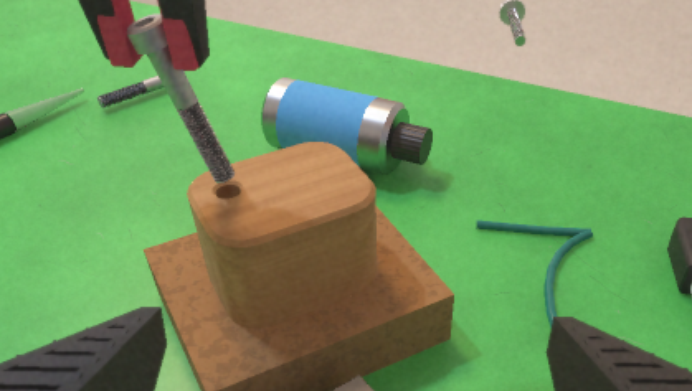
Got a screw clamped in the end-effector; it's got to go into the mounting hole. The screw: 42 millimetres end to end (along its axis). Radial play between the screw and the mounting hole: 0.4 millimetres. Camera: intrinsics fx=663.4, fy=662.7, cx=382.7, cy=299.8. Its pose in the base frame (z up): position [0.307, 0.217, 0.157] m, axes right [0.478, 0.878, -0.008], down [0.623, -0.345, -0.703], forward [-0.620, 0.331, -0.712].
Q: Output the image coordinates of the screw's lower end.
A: [225, 177]
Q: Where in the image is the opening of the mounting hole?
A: [227, 189]
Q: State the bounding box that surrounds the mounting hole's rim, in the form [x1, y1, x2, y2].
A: [215, 182, 240, 196]
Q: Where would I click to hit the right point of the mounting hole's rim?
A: [240, 187]
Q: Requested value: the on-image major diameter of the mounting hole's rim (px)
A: 25 px
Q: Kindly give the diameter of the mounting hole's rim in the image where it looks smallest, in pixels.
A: 14 px
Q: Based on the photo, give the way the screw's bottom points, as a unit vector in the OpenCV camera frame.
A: [0.27, 0.70, 0.67]
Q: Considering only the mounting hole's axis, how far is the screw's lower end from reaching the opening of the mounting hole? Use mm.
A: 3.9 mm
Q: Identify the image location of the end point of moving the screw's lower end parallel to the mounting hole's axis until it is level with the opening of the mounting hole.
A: [227, 189]
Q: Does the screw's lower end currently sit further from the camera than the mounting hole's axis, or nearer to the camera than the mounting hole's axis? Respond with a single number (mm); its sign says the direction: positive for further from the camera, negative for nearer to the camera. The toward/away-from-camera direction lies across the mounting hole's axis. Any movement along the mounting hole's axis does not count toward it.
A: 0.0
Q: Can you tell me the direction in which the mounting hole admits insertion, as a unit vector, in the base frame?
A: [0.00, 0.00, -1.00]
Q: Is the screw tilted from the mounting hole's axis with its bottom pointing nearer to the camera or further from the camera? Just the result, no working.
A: Nearer
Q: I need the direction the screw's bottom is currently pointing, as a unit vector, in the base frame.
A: [0.15, 0.22, -0.96]
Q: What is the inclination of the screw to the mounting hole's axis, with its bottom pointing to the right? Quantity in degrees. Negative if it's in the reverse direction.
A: +14.1
